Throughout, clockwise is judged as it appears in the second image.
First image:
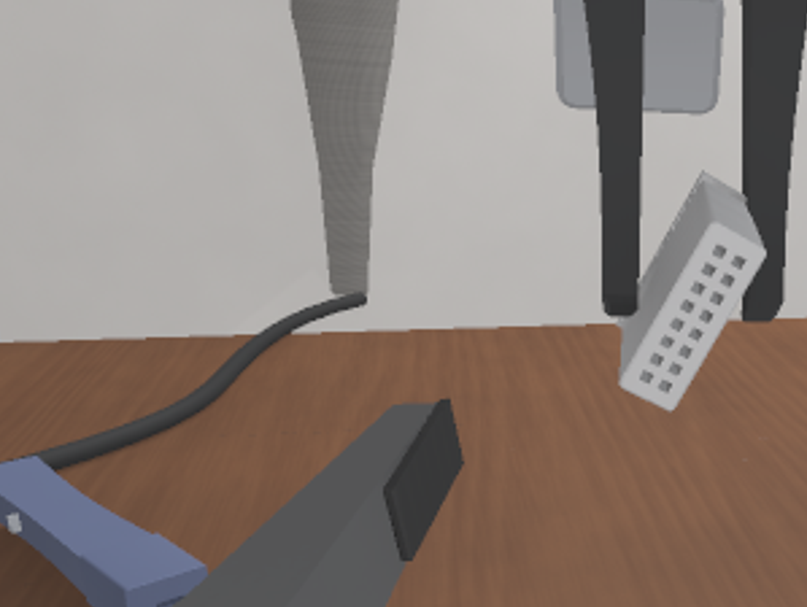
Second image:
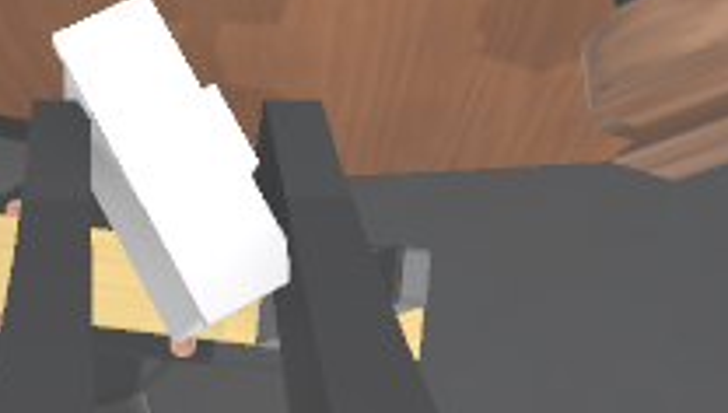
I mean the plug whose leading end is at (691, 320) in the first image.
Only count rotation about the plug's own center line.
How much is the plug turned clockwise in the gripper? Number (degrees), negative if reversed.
-27

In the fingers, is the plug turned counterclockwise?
Yes
